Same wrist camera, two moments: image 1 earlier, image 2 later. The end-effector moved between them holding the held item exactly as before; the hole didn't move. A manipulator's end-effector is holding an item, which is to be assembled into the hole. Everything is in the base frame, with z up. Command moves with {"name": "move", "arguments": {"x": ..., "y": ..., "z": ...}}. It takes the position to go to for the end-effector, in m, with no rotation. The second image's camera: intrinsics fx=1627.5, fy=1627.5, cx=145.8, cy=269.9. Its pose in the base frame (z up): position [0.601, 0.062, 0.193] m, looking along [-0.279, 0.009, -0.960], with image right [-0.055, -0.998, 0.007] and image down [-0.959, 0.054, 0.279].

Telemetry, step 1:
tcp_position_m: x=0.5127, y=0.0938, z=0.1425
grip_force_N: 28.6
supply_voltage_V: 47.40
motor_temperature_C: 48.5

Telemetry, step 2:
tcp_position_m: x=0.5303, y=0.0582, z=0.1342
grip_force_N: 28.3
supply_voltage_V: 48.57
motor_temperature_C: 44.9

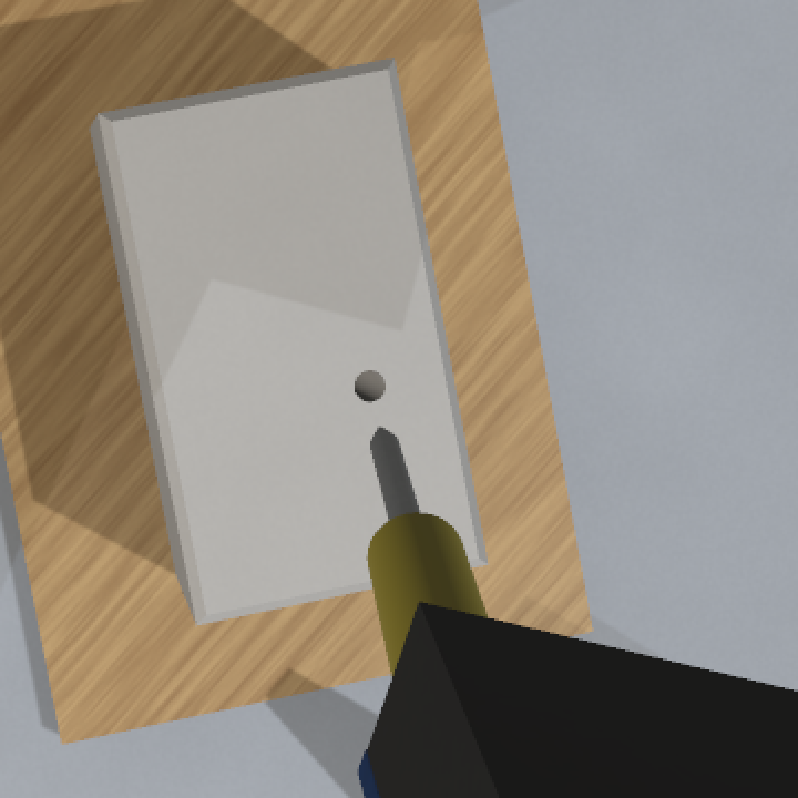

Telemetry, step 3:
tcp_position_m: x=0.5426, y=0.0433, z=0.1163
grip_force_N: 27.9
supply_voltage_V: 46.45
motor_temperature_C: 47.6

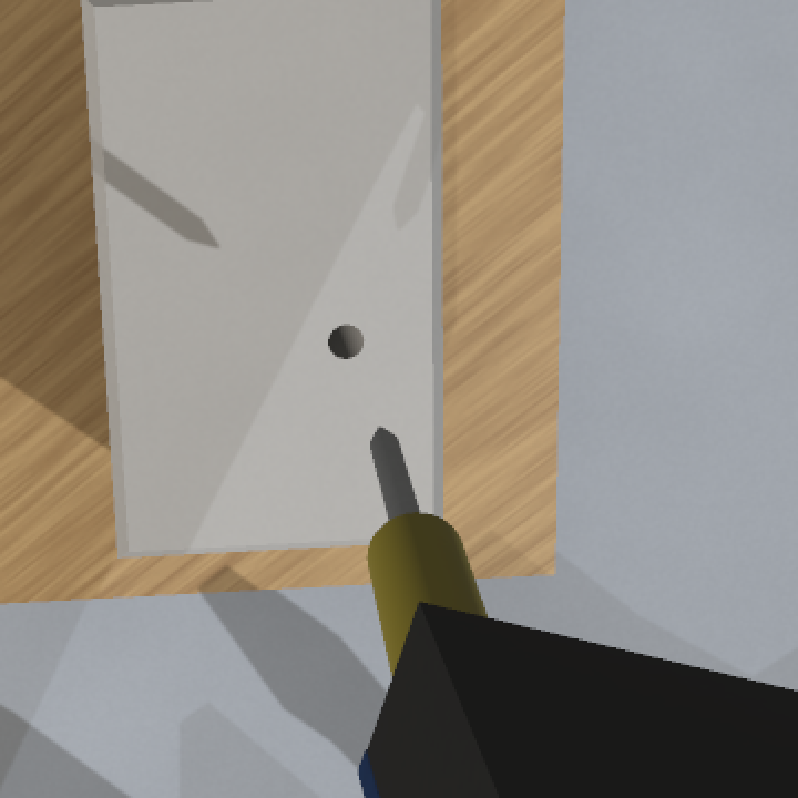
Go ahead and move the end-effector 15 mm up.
{"name": "move", "arguments": {"x": 0.5426, "y": 0.0433, "z": 0.1313}}

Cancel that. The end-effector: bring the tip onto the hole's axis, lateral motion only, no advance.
{"name": "move", "arguments": {"x": 0.5433, "y": 0.0436, "z": 0.1163}}
